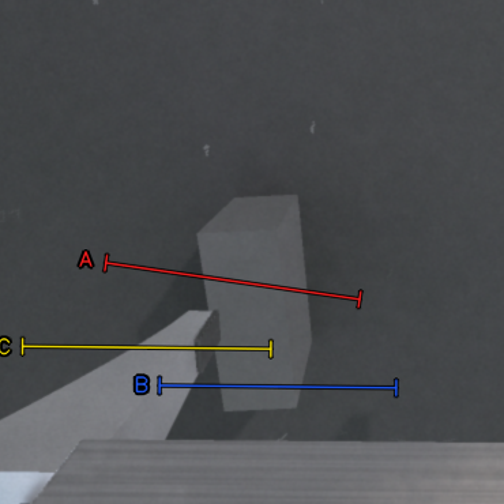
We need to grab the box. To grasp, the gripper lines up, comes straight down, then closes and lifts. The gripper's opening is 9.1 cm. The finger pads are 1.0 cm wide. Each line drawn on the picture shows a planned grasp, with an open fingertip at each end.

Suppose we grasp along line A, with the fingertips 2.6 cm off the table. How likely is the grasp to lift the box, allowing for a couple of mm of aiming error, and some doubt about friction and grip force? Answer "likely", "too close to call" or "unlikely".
likely
